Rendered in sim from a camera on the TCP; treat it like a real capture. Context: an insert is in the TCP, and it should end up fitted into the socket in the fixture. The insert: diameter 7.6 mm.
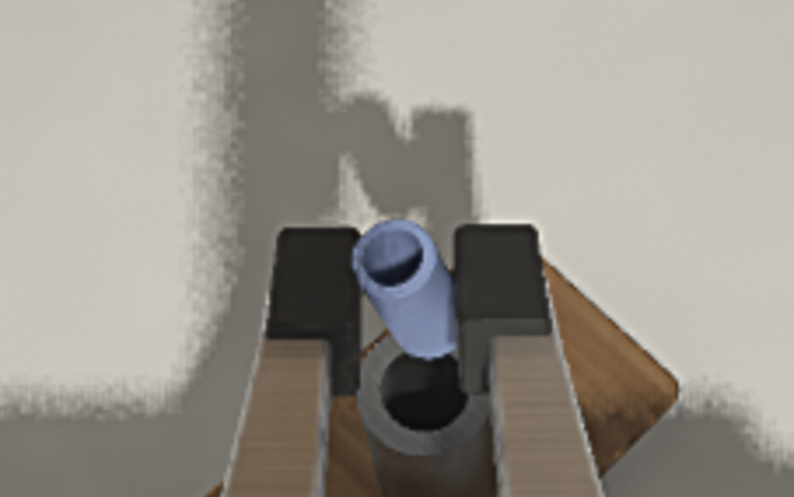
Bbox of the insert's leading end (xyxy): [392, 284, 469, 357]
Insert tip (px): [430, 320]
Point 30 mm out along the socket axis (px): [410, 286]
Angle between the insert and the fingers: 53°
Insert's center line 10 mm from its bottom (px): [407, 282]
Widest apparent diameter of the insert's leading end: 79 px
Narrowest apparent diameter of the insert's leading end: 72 px
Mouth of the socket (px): [424, 389]

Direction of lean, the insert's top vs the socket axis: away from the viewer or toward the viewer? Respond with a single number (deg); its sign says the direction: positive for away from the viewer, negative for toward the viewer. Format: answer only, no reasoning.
1
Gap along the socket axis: 23 mm

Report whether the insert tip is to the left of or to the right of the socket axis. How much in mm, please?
1 mm right

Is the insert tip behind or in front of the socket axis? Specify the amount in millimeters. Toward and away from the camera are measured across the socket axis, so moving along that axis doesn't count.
1 mm in front

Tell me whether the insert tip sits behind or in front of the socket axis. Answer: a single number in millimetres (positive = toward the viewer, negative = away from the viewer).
1
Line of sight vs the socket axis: 18°
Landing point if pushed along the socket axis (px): [439, 393]
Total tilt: 10°
